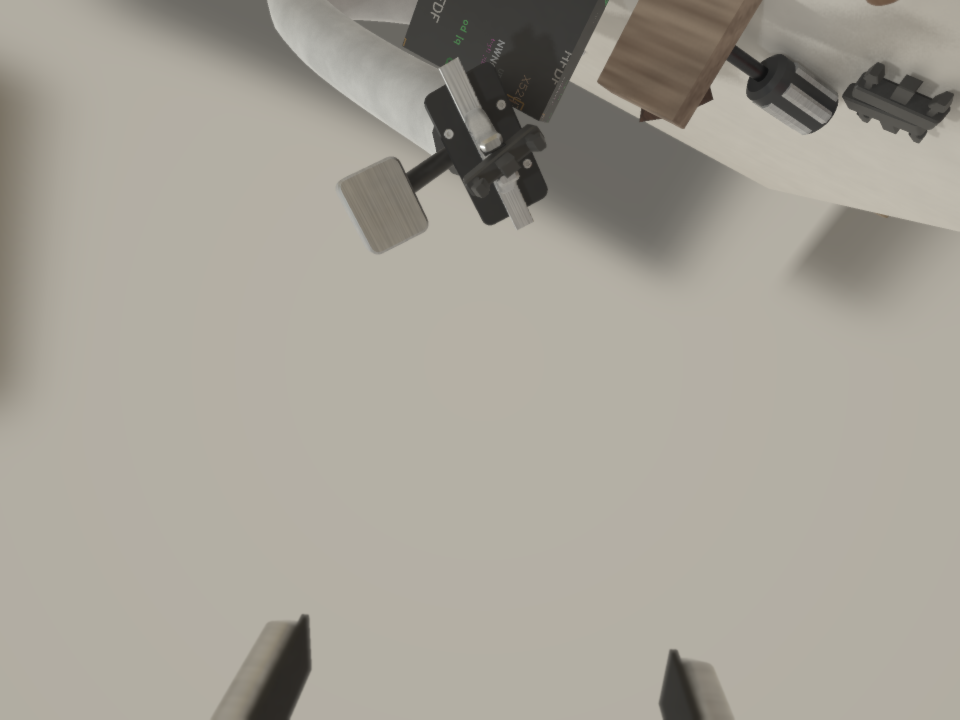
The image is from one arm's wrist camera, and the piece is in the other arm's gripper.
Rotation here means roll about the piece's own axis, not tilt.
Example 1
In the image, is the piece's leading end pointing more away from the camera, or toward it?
Toward

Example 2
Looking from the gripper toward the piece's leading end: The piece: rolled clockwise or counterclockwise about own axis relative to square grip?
Clockwise

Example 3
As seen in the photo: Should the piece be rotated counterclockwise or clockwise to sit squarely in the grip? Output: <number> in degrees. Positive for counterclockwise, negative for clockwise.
-11

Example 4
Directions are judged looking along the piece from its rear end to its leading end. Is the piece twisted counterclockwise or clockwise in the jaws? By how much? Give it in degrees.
11 deg clockwise
